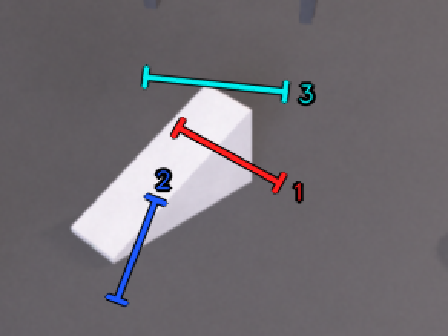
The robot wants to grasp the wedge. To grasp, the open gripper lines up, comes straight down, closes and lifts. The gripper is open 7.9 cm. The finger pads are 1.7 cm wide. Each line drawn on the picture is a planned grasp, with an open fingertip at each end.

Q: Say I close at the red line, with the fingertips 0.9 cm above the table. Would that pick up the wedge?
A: Yes.
